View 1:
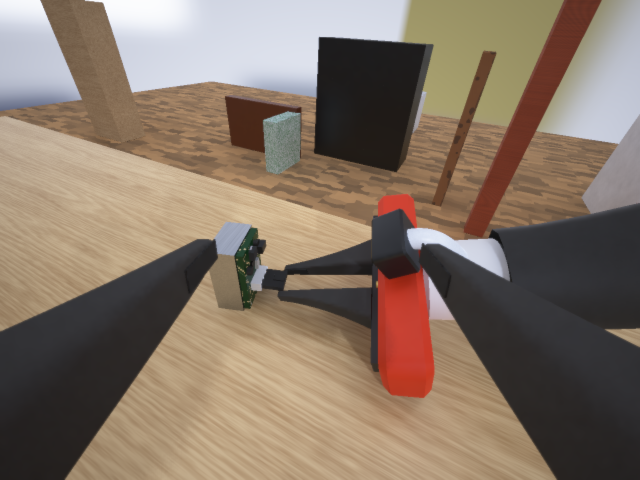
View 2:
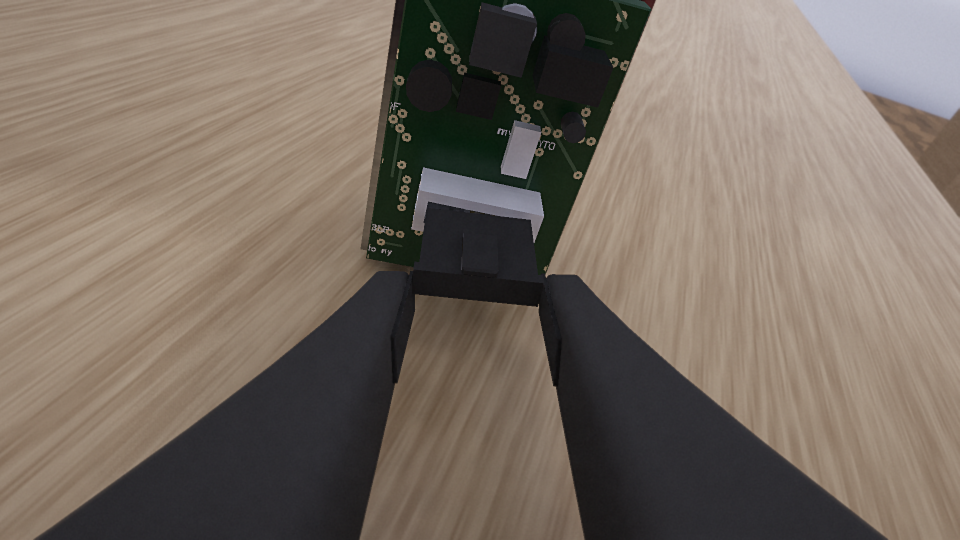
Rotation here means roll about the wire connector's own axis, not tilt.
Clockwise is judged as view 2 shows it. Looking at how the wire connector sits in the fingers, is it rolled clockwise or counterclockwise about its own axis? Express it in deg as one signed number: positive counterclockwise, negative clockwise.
-6.8
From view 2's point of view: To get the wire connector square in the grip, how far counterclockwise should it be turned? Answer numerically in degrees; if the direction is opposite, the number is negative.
6.8
